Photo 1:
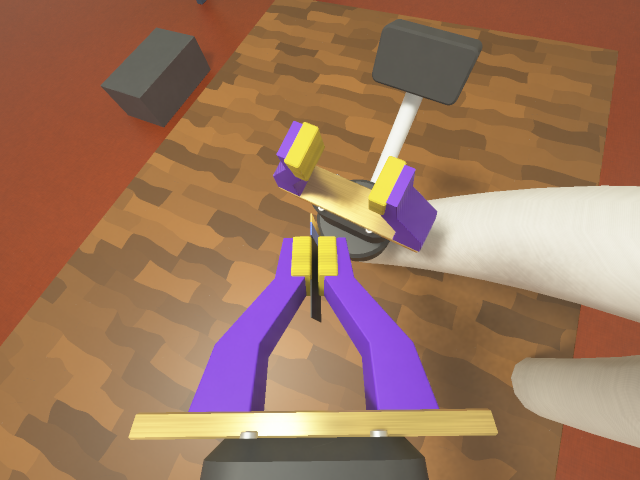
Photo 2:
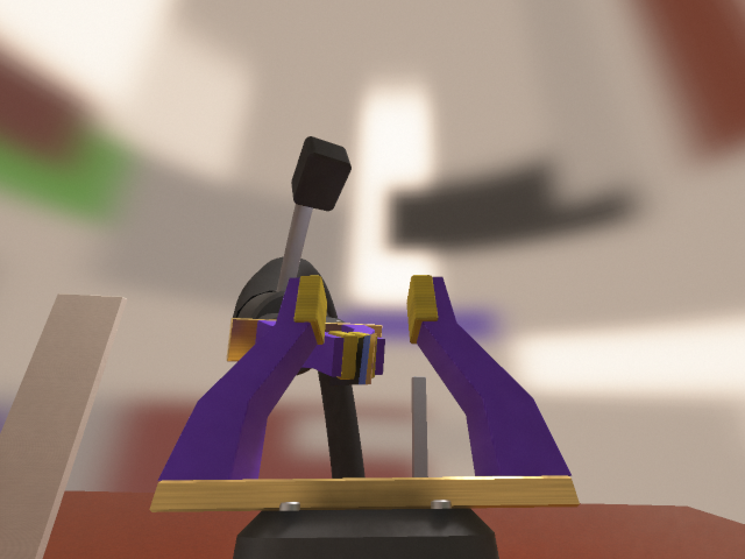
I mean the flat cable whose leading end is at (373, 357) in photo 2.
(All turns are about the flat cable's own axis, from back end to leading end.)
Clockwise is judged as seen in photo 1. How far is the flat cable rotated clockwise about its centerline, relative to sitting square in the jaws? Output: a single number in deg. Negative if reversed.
-10.5
